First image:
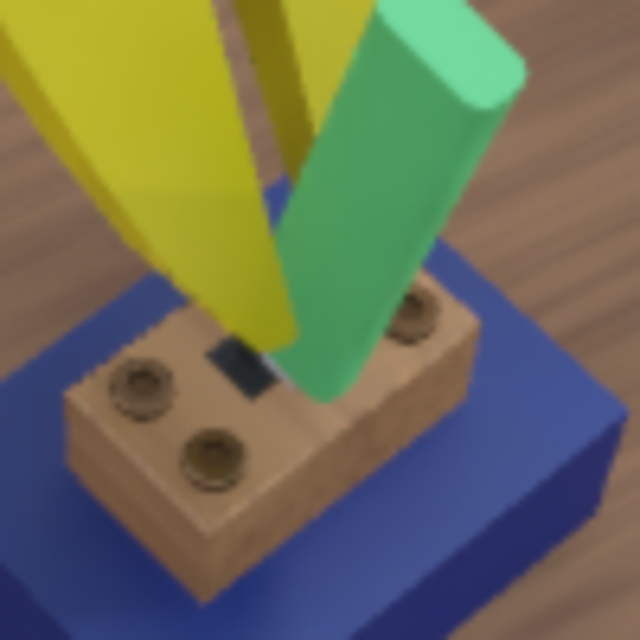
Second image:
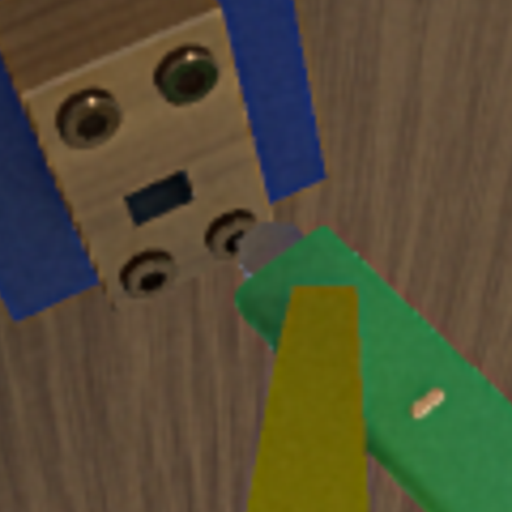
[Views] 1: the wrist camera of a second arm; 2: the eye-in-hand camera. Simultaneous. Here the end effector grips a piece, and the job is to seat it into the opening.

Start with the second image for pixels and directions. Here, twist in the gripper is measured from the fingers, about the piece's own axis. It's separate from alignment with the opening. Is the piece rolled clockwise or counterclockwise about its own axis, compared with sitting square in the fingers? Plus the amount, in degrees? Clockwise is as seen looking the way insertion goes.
8 degrees counterclockwise
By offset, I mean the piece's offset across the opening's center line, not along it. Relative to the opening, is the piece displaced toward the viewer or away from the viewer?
Away from the viewer
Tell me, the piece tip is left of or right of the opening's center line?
right
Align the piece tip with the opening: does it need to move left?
yes
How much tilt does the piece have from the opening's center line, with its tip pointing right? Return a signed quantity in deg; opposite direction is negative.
-11
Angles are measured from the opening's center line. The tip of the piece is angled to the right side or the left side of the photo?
It is angled to the left side.
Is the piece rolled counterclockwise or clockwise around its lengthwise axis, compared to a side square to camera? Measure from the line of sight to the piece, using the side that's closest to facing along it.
clockwise
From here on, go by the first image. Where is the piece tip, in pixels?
(287, 367)
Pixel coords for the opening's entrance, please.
(246, 363)
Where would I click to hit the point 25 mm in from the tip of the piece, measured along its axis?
(339, 262)
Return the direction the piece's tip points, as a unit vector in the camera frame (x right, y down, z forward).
[-0.15, 0.36, 0.92]
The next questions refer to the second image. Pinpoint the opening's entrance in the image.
(159, 198)
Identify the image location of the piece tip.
(252, 237)
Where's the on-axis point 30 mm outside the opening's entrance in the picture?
(276, 410)
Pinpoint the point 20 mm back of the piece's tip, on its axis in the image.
(372, 360)
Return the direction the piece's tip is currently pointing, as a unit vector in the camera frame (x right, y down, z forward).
[-0.63, -0.61, 0.48]
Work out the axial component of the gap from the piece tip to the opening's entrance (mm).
9.2
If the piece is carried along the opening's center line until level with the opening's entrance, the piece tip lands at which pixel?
(218, 180)
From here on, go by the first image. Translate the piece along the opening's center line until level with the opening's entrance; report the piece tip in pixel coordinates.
(282, 415)
